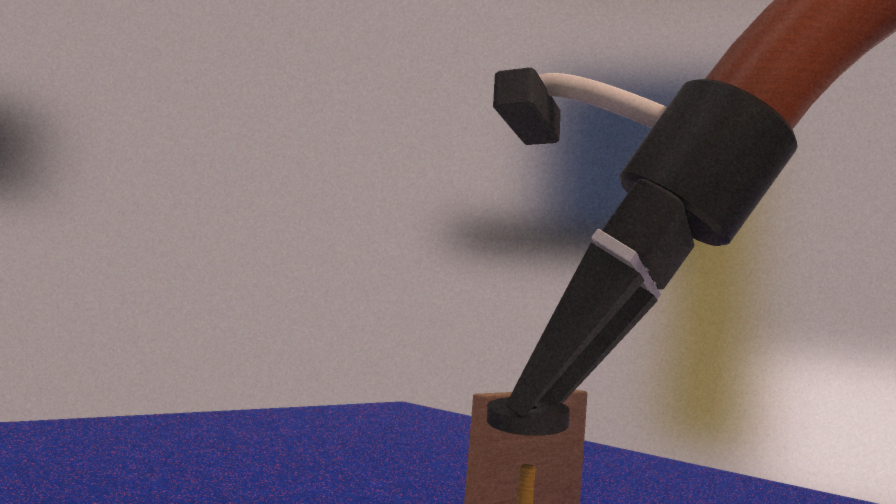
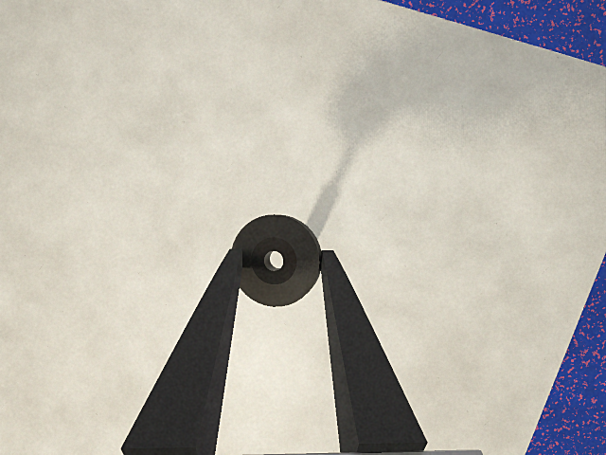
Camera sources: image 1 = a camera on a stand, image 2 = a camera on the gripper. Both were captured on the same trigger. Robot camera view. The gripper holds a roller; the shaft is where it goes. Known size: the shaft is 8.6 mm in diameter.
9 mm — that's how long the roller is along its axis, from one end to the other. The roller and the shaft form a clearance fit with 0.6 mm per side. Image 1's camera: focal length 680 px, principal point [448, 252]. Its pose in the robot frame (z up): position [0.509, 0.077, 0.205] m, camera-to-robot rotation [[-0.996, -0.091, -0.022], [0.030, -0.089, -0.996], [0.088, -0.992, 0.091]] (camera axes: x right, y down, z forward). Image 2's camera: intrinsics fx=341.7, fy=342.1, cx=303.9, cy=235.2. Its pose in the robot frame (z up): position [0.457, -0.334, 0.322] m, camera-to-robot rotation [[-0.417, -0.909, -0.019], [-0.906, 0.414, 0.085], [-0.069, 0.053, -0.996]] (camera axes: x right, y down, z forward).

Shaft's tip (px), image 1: [528, 465]
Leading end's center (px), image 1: [527, 423]
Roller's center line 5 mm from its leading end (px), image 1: [527, 414]
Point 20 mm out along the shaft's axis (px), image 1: [530, 428]
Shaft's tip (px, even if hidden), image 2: [294, 254]
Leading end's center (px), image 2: [279, 258]
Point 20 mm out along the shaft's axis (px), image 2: [291, 259]
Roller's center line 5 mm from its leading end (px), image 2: [276, 259]
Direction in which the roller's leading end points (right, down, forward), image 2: [0.21, -0.04, 0.98]
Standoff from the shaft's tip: 23.3 mm
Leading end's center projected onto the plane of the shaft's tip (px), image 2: [284, 254]
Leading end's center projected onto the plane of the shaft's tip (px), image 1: [524, 466]
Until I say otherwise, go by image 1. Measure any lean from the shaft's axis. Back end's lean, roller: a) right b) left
b
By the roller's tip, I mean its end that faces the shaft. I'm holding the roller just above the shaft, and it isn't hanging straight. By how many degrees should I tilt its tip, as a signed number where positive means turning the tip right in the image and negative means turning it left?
-3°
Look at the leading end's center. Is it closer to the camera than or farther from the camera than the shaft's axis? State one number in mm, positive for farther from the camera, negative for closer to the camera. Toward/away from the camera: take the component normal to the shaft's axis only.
-5.5
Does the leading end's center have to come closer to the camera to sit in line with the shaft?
No
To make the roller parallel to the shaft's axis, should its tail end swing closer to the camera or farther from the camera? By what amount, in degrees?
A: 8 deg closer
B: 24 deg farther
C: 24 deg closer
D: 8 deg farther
D
